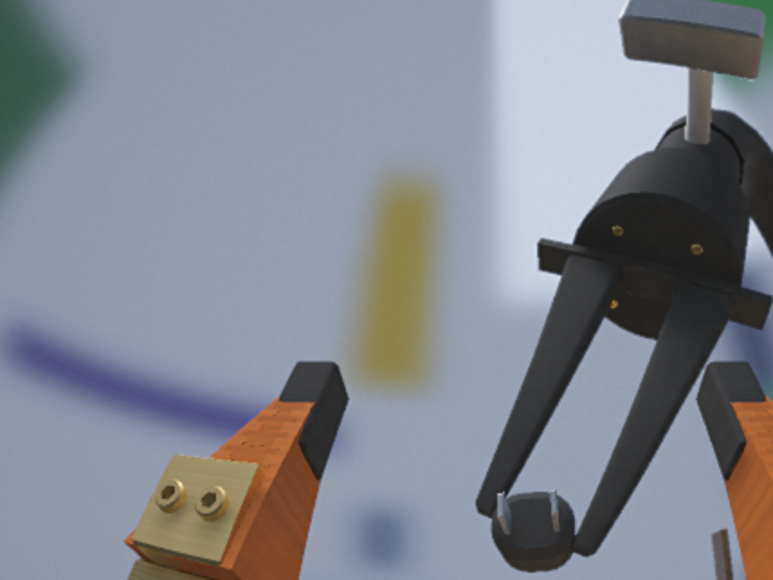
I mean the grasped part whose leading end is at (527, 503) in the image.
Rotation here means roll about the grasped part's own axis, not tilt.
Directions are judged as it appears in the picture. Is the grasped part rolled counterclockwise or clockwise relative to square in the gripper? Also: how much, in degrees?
27.1 degrees counterclockwise
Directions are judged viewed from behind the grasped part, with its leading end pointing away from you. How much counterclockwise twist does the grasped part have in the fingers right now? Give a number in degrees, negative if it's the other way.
-27.1
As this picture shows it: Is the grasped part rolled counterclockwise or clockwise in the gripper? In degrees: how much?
27.1 degrees counterclockwise
